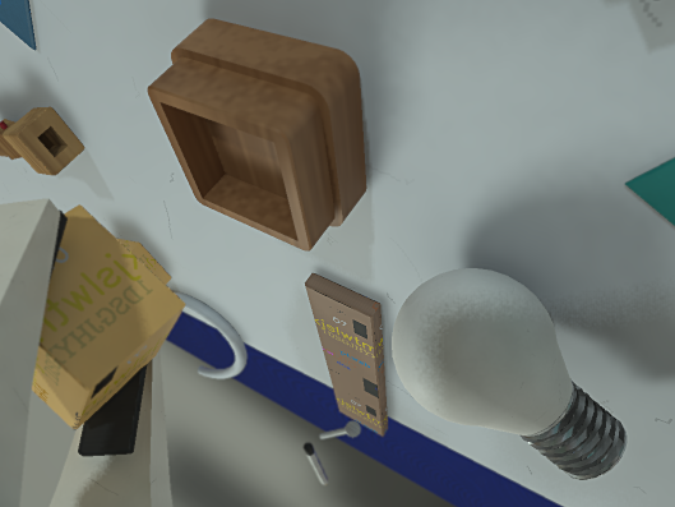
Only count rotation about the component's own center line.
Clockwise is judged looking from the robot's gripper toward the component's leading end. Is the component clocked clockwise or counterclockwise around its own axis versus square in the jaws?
Clockwise
